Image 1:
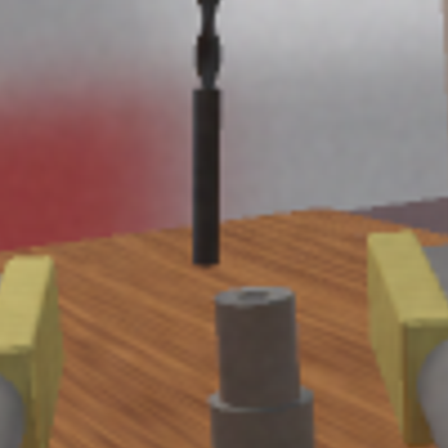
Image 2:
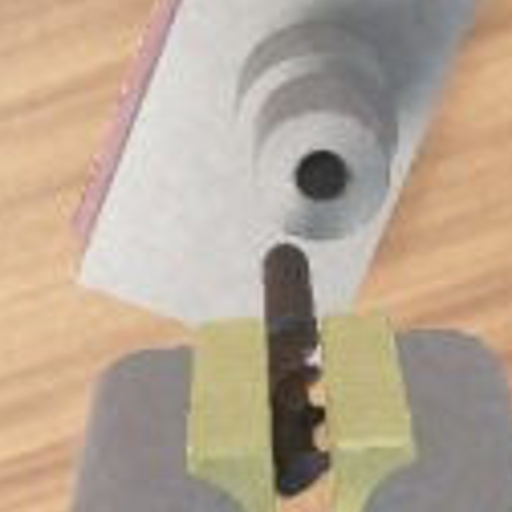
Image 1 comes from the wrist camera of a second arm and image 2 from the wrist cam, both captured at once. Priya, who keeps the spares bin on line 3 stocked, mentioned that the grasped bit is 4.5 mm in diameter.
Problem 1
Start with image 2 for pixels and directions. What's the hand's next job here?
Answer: Swing the grasped bit's rear end 4.6 deg away from the camera, pivoting on its leading end. Move the grasped bit 4.4 mm right and 7.1 mm toward the camera. Then push it straight in.
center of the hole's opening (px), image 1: (254, 294)
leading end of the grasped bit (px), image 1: (205, 265)
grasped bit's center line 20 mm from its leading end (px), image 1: (206, 147)
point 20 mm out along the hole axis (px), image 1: (246, 175)
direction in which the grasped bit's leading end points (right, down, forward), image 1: [-0.01, 0.99, 0.15]
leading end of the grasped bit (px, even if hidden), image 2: (285, 264)
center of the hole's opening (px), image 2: (322, 177)
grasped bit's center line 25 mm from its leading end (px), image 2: (290, 325)
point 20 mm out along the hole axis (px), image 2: (330, 233)
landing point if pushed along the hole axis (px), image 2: (284, 250)
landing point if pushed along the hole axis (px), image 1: (206, 293)
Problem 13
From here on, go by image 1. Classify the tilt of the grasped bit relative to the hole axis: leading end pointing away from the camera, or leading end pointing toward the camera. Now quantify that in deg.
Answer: 0.5 deg toward
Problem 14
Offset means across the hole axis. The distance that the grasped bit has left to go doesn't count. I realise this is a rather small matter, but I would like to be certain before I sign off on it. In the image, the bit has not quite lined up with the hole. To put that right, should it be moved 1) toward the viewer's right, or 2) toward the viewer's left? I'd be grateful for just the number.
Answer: 1
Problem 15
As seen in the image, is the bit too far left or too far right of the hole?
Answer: Too far left
